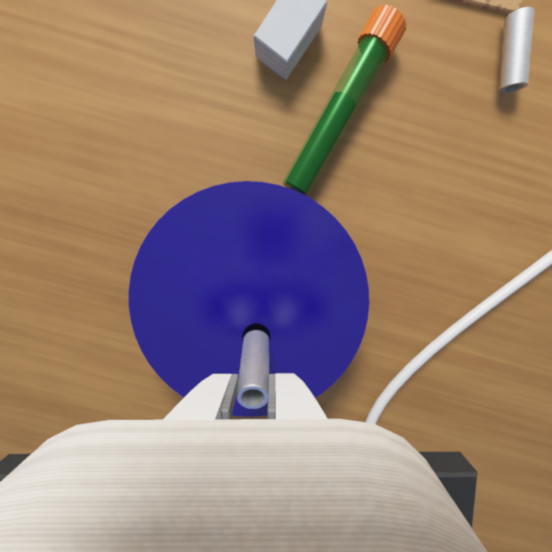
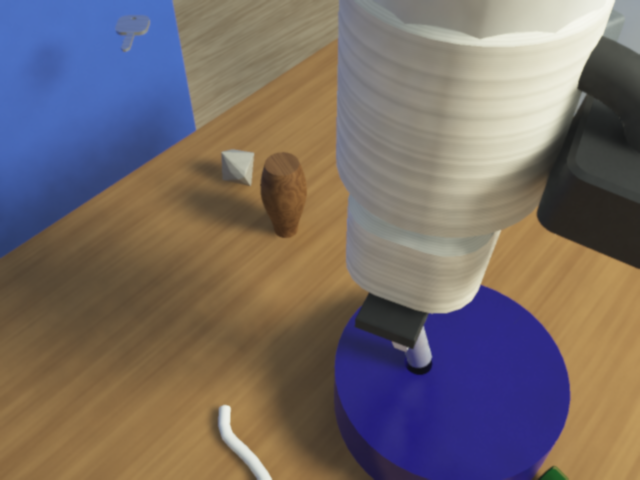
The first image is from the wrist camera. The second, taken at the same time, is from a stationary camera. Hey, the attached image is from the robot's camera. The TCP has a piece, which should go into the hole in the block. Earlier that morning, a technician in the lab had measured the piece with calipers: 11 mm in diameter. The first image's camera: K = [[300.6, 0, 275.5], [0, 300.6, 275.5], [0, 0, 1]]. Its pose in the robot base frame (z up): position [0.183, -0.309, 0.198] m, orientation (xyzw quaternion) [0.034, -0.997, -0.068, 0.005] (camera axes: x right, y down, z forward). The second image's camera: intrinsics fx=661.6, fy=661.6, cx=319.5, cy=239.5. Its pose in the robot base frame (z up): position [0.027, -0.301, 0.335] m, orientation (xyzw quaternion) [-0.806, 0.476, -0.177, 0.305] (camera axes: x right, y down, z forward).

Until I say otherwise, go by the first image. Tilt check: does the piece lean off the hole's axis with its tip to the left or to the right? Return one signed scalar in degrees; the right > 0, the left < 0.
-4
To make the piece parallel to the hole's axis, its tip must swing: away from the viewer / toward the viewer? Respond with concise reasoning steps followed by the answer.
Tip at (256, 341)
30 mm back along its center line: (253, 394)
If it were straight, that would be at (251, 372)
The difference has a component of 23.3 px away from the viewer
At about 2.79 px/mm, that's 23.3 / 2.79 = 8.4 mm
Its tail end leans asin(8.4 / 30) = 16° that way, so its tip points toward the viewer
Final answer: away
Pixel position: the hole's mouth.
(256, 337)
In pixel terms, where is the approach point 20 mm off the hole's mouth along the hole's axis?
(253, 354)
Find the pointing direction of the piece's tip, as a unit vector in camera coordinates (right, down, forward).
[-0.02, -0.41, 0.91]
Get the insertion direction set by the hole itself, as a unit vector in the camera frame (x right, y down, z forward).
[0.00, -0.14, 0.99]
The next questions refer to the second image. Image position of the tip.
(419, 357)
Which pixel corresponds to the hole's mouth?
(418, 362)
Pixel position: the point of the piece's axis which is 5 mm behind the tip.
(417, 351)
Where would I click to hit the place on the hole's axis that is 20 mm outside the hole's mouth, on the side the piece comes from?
(423, 339)
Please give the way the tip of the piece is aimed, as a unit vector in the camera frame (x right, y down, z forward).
[0.27, 0.71, 0.65]
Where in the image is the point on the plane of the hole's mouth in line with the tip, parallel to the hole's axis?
(418, 363)
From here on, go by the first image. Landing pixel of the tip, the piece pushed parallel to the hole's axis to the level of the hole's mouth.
(257, 337)
